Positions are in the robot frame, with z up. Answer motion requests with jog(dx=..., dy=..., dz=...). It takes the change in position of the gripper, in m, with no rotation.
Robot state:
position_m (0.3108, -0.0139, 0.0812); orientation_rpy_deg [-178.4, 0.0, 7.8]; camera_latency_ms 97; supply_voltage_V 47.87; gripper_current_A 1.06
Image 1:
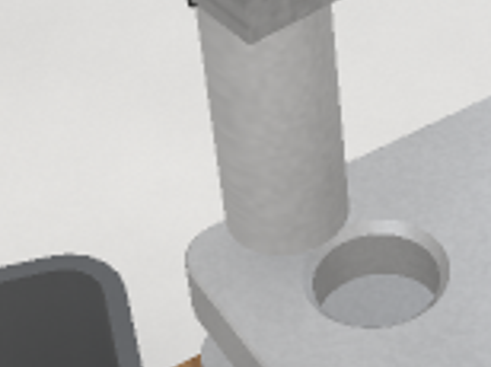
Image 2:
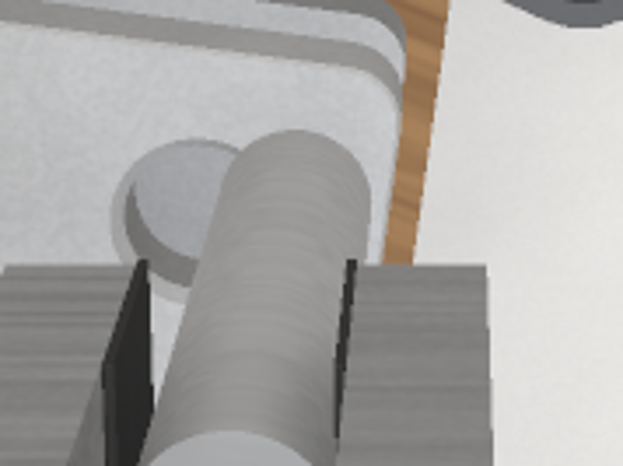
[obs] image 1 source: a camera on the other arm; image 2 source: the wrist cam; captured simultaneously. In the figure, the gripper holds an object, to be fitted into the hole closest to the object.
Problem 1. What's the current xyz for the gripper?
(0.3108, -0.0139, 0.0812)
